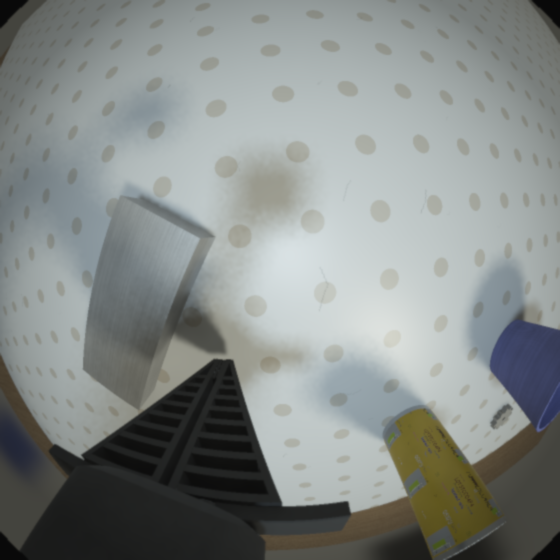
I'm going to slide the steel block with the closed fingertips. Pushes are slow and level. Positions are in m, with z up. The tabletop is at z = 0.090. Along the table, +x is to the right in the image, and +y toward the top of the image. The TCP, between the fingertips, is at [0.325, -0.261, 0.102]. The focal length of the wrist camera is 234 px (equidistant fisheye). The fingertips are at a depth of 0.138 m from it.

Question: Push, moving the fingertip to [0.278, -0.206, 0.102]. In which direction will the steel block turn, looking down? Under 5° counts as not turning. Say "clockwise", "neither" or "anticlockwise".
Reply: anticlockwise

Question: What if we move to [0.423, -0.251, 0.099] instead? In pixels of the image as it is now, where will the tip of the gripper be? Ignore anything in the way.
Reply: [377, 347]

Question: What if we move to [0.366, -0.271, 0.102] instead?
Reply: [289, 381]

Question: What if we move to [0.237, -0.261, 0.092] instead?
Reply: [122, 346]

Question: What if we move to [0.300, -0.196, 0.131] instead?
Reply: [149, 271]

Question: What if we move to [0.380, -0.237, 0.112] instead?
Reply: [316, 340]
